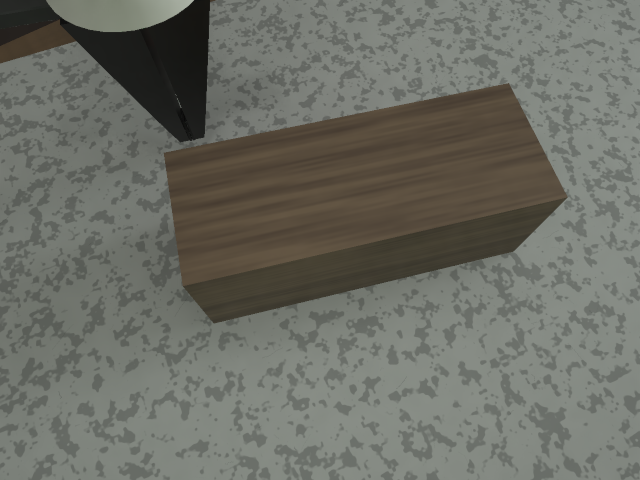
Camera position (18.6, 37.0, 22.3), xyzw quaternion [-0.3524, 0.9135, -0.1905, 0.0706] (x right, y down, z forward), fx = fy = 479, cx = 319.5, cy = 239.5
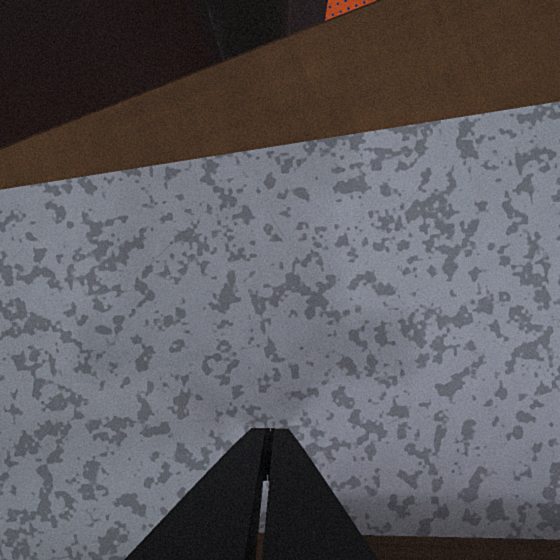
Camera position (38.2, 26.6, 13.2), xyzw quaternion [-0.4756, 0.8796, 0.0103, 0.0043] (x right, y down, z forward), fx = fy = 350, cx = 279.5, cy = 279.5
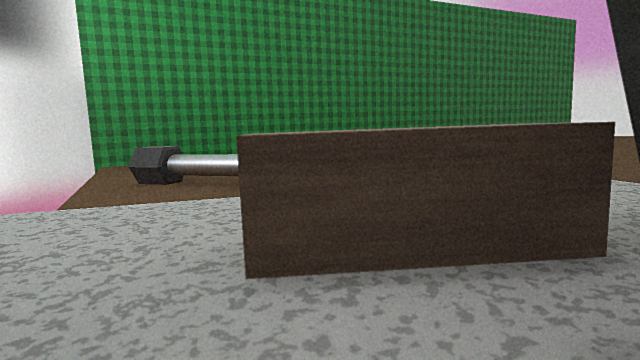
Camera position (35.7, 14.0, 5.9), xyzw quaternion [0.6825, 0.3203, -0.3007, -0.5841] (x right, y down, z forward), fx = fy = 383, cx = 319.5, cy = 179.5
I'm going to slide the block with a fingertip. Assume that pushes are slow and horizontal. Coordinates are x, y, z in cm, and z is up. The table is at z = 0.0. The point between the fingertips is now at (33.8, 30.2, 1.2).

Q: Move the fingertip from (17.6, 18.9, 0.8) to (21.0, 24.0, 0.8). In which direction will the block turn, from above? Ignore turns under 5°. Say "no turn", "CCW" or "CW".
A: no turn
